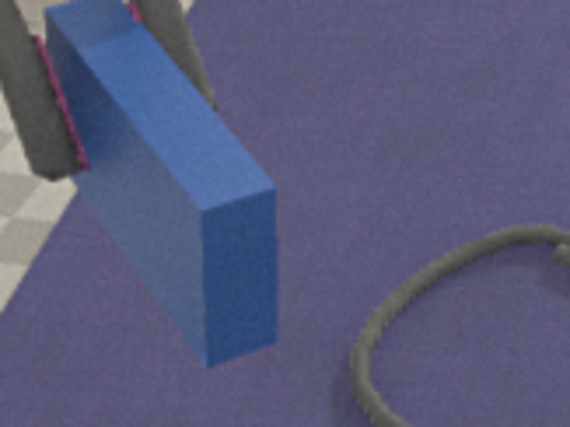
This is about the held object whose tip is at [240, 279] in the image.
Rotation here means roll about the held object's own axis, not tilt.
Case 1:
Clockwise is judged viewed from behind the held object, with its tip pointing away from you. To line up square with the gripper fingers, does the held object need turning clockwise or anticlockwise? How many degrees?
Clockwise, 10 degrees

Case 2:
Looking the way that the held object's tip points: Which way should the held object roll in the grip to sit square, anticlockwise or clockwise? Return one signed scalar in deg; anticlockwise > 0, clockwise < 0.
-10

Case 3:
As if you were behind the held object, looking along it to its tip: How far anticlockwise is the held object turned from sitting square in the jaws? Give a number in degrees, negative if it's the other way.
10
